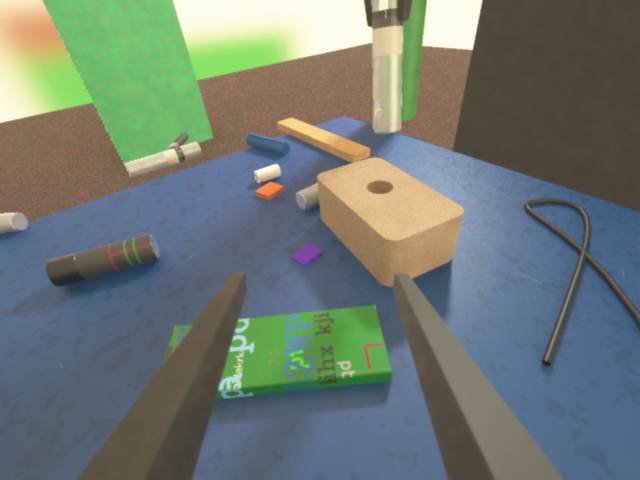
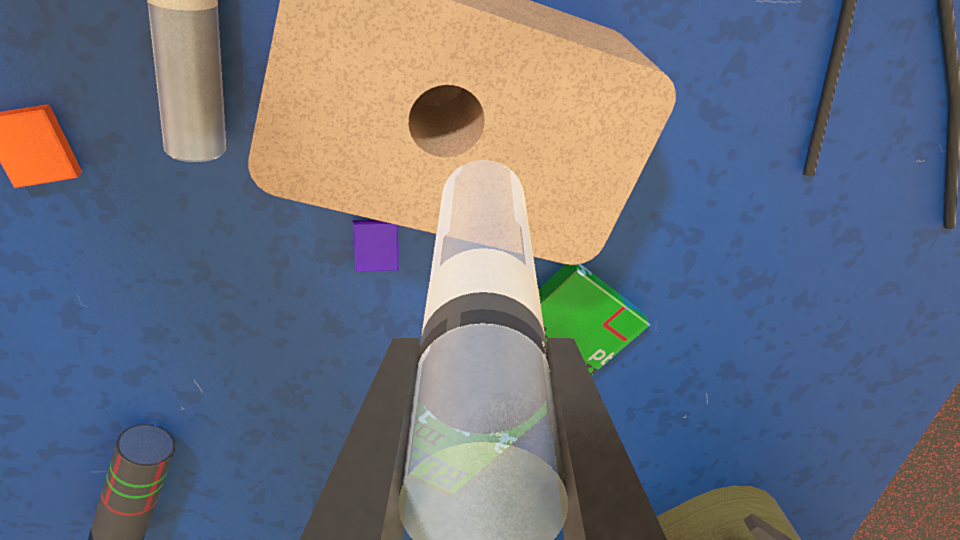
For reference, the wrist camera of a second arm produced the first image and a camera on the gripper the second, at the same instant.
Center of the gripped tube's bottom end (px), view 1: (387, 131)
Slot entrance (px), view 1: (379, 187)
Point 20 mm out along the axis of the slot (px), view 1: (381, 162)
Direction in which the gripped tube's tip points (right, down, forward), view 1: [0.10, 0.88, 0.47]
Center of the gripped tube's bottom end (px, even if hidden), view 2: (483, 197)
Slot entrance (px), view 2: (446, 122)
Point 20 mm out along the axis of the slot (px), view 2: (455, 153)
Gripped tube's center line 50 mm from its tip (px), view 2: (483, 320)
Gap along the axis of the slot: 43 mm
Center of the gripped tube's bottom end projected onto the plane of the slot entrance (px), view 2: (460, 121)
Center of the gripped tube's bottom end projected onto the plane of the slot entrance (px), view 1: (383, 188)
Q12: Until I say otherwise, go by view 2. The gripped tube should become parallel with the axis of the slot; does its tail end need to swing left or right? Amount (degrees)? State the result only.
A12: Right, 6.3°
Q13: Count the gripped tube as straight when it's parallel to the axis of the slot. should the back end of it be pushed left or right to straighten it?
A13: right
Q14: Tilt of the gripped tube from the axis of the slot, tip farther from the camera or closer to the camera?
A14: Farther
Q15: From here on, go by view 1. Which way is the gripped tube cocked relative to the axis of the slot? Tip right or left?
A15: Right
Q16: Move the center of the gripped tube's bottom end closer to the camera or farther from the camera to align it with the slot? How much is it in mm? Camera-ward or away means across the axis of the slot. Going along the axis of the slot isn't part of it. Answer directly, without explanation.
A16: Farther, 2 mm
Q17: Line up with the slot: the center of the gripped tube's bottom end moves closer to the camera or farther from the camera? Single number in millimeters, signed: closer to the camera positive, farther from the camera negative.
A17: -2
